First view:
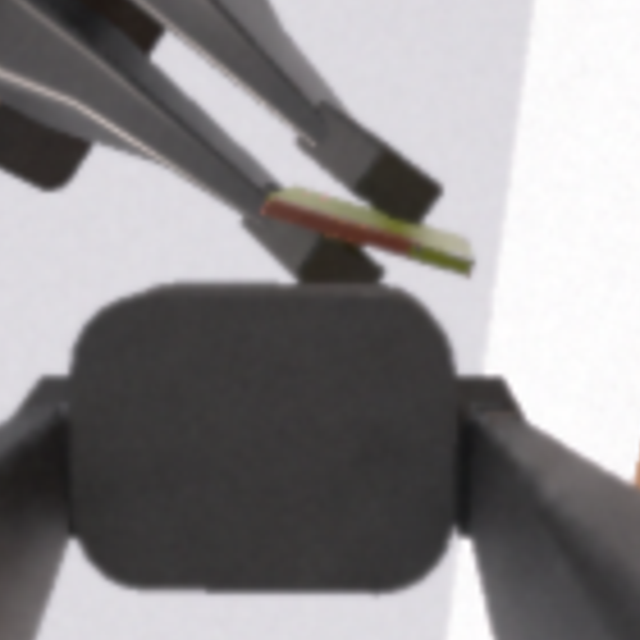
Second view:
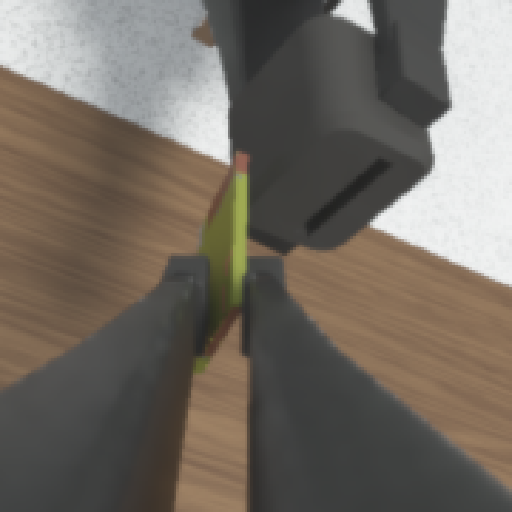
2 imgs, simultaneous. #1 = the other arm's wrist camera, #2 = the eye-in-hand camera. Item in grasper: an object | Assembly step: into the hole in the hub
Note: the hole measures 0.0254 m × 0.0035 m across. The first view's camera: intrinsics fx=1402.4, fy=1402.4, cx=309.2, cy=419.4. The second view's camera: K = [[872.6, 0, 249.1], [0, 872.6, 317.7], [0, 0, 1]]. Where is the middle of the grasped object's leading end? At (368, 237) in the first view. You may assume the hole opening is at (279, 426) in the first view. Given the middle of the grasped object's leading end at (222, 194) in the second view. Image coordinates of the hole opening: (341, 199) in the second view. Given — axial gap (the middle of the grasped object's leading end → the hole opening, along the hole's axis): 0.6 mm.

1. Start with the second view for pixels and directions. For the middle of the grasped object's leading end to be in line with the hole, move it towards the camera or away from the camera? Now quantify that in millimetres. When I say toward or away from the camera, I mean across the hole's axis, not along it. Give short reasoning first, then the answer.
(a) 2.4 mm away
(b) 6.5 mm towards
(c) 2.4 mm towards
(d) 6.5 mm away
Leading end at (222, 194), hole at (341, 199)
Gap along the axis ≈ 0.6 mm
Pushed straight in, it lands at (222, 191)
Its miss has a component of 22.0 px towards the camera
Scale that way ≈ 3.41 px/mm
Offset = 22.0 / 3.41 = 6.5 mm
Final answer: d

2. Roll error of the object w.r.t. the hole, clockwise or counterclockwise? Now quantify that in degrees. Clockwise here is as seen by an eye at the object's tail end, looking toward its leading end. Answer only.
counterclockwise, 16°

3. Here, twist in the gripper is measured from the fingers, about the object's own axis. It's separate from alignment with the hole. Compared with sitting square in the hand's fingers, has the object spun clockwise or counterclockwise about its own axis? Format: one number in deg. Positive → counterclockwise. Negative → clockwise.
-18

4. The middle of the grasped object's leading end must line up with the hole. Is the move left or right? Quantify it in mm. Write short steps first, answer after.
Leading end at (222, 194), hole at (341, 199)
Gap along the axis ≈ 0.6 mm
Pushed straight in, it lands at (222, 191)
Its miss has a component of 117.6 px left
Scale that way ≈ 5.29 px/mm
Offset = 117.6 / 5.29 = 22.2 mm
Final answer: right, 22.2 mm

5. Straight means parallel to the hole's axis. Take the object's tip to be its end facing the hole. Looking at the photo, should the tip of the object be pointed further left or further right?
It should be pointed further left.

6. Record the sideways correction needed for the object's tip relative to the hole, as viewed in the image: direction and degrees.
Left, 5°
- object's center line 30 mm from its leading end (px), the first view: (378, 219)
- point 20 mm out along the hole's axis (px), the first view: (288, 402)
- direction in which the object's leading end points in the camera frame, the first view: [-0.09, 0.21, -0.97]
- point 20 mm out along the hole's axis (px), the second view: (354, 286)
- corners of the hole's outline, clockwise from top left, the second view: (293, 232), (379, 157), (393, 164), (307, 237)
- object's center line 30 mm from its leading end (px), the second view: (216, 332)
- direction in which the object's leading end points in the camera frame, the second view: [0.02, -0.85, 0.53]
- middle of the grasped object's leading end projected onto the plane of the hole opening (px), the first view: (368, 237)

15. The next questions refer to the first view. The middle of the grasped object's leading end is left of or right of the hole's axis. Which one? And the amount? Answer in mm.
right, 9.9 mm
